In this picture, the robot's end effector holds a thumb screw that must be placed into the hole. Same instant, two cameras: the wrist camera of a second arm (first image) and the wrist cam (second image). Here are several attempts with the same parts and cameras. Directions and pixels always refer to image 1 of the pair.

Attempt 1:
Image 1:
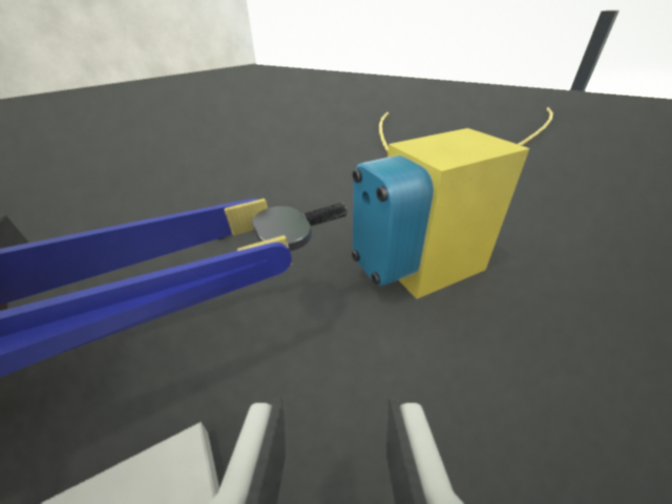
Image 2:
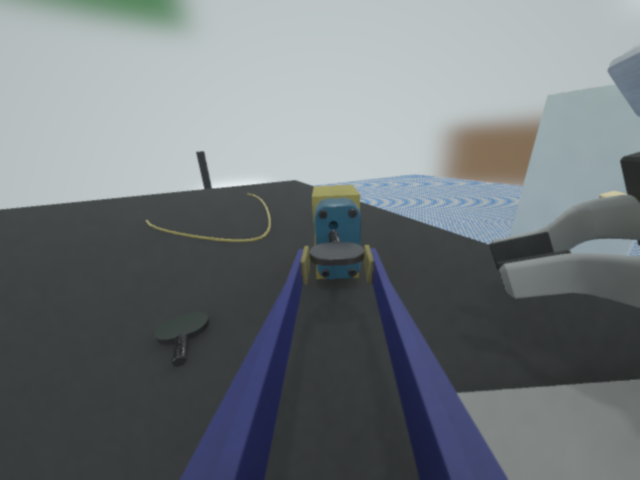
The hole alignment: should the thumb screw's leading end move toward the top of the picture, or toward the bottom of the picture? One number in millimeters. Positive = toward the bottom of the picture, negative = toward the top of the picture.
-2

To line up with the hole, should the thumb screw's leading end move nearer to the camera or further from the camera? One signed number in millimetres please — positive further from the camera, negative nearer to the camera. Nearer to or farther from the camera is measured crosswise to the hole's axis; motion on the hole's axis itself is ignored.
-2
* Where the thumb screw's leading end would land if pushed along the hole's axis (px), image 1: (365, 203)

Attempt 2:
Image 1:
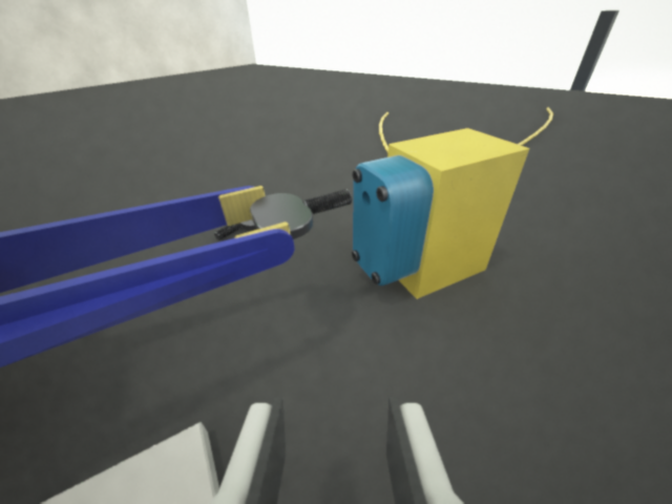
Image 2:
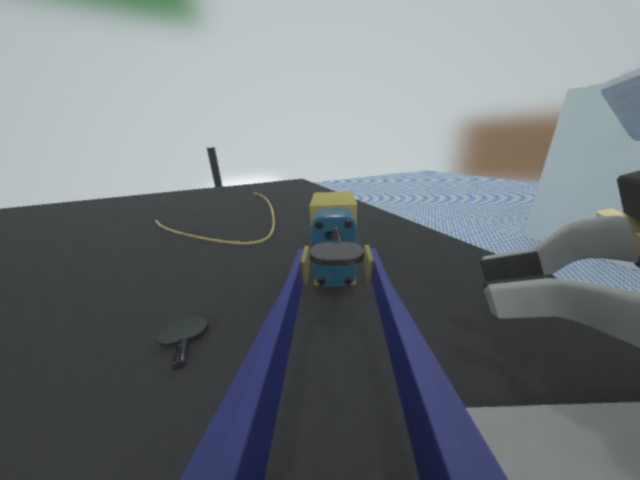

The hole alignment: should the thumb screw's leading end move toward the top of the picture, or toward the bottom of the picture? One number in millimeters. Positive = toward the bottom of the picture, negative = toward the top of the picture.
+3

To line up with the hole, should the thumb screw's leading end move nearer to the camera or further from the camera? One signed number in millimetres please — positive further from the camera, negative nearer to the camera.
+7
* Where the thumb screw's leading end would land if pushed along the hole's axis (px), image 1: (372, 190)

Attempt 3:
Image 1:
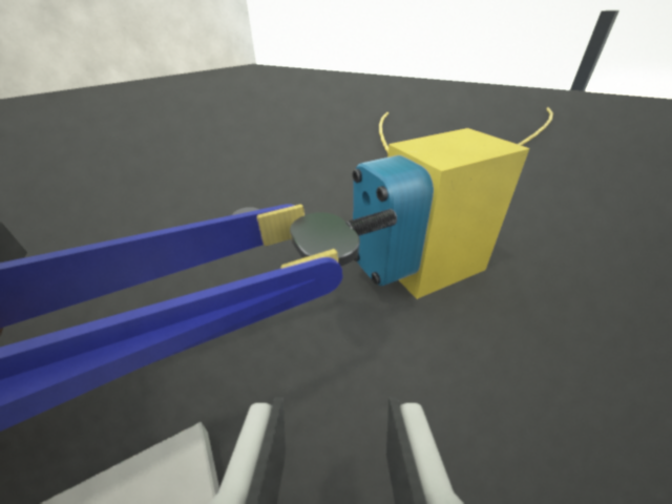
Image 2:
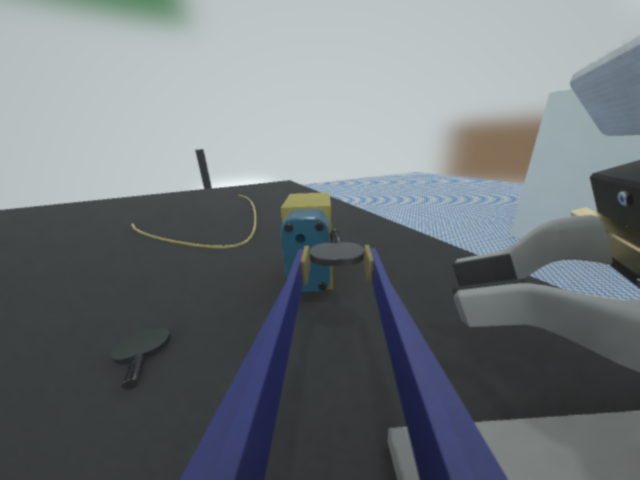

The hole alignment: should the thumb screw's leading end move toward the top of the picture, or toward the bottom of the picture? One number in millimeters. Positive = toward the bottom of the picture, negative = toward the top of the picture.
-9

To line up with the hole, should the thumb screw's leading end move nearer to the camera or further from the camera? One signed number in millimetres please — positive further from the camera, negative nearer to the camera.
+19
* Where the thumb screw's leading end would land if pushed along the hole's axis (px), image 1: (396, 215)
